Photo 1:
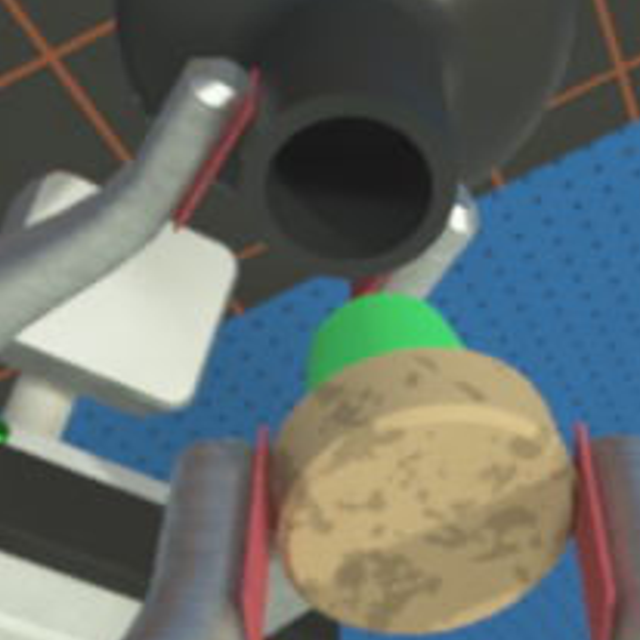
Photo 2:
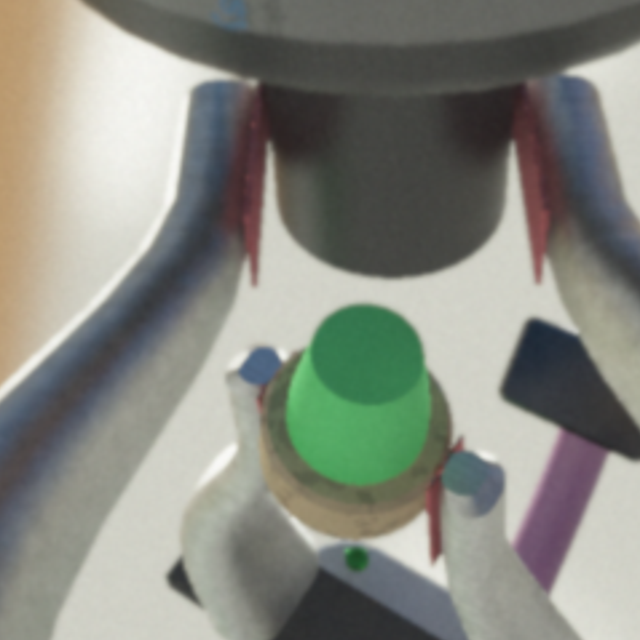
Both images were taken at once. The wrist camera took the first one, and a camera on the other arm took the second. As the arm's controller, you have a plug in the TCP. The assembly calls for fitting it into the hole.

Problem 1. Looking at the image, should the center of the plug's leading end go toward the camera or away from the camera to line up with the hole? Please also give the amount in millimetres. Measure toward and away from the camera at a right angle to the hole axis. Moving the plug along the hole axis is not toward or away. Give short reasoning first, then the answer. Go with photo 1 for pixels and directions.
Photo 1: leading end at (380, 354), hole at (349, 191)
Photo 2: leading end at (367, 352), hole at (390, 190)
Let g be the gap along the axis, d the offset away from photo 1's camera, and s the offset to the right in photo 1
s ≈ 2.8 mm
In photo 1 it looks 16.9 mm out along the axis: 0.53 g + 0.85 d - 0.01 s = 16.9
In photo 2 it looks 20.9 mm out along the axis: 0.7 g + 0.61 d - 0.37 s = 20.9
Solving: g = 30.6 mm, d = 0.8 mm
=> 0.8 mm toward

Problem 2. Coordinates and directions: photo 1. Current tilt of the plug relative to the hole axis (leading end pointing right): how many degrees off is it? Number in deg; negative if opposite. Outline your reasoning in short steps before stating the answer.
Leading end at (380, 354)
20 mm back along its center line: (416, 477)
If it were straight, that would be at (386, 487)
The difference has a component of 30.3 px right
At about 10.81 px/mm, that's 30.3 / 10.81 = 2.8 mm
Its rear end leans asin(2.8 / 20) = 8° that way, so its leading end points left
=> -8

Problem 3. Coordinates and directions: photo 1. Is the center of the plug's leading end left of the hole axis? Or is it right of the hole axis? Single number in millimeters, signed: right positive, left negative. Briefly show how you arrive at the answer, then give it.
Leading end at (380, 354), hole at (349, 191)
Gap along the axis ≈ 30.5 mm
Pushed straight in, it lands at (372, 197)
Its miss has a component of 23.6 px right
Scale that way ≈ 8.31 px/mm
Offset = 23.6 / 8.31 = 2.8 mm
=> 2.8

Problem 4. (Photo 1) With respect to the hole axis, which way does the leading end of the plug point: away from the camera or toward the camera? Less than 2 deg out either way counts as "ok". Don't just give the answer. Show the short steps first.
Leading end at (380, 354)
20 mm back along its center line: (416, 477)
If it were straight, that would be at (386, 487)
The difference has a component of 7.3 px toward the camera
At about 7.78 px/mm, that's 7.3 / 7.78 = 0.9 mm
Its rear end leans asin(0.9 / 20) = 3° that way, so its leading end points away from the camera
=> away

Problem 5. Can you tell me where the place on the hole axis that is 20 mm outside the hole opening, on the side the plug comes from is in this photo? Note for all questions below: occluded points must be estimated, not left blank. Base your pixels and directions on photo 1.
(351, 288)

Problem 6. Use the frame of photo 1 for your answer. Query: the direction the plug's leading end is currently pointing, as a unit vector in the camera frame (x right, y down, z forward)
[-0.16, -0.60, 0.79]

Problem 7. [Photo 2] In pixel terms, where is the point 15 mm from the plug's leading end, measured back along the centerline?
(358, 408)

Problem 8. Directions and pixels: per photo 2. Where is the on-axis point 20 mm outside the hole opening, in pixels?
(390, 304)

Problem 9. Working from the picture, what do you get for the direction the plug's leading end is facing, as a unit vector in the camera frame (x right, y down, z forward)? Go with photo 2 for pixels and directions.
[0.05, -0.70, -0.71]

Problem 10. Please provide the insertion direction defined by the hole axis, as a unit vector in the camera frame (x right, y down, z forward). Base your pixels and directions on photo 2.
[-0.04, -0.78, -0.62]

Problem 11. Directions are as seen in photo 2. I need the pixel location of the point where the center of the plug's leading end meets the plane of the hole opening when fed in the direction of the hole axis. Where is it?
(364, 186)

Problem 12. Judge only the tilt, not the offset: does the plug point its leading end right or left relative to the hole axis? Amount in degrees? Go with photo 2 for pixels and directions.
5 deg right

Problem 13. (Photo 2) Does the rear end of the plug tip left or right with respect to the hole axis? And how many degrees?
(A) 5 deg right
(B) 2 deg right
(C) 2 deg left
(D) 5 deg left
D
